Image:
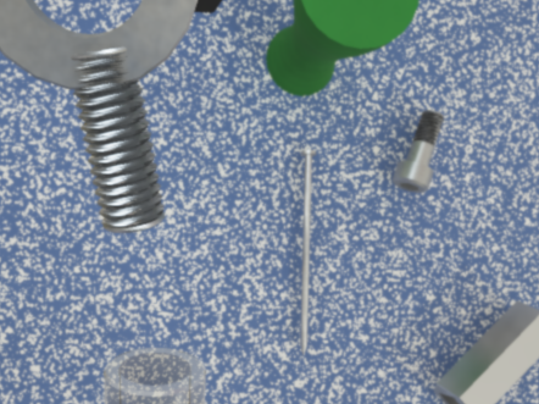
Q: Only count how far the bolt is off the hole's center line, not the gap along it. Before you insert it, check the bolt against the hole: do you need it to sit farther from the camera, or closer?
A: Closer
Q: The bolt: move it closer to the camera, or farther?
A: Closer
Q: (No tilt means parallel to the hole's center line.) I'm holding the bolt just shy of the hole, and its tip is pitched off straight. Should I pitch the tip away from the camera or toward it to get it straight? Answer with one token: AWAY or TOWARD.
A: TOWARD
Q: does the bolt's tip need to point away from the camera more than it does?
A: no
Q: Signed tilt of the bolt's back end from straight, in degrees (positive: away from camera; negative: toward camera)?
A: -5°
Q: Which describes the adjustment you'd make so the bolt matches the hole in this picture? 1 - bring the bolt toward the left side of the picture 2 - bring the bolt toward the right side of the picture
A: 2
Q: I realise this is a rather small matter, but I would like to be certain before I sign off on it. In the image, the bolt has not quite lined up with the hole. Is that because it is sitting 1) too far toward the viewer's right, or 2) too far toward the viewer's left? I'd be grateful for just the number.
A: 2
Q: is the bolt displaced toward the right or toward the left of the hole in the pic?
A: toward the left
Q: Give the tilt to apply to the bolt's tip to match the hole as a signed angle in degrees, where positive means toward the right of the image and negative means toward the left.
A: -10°
